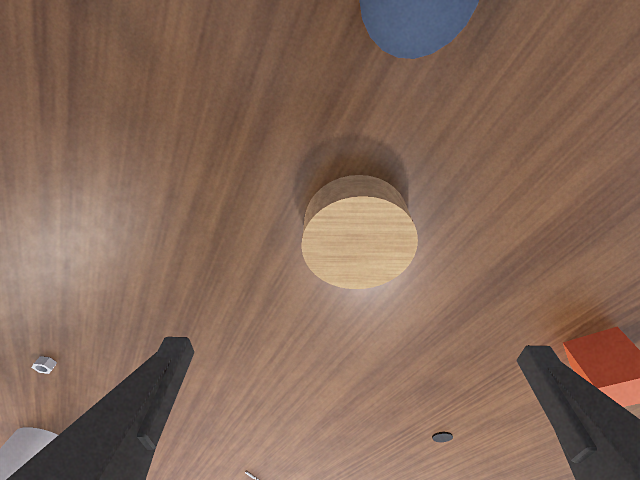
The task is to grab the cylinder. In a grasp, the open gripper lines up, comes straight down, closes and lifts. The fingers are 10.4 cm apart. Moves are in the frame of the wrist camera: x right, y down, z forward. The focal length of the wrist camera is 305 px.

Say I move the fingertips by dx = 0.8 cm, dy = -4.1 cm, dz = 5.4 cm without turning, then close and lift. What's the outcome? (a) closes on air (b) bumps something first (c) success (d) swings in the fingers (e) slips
c

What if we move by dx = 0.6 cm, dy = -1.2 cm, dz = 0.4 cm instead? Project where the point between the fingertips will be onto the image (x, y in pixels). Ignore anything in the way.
(372, 308)

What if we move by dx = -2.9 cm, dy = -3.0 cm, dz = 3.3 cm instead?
(276, 250)
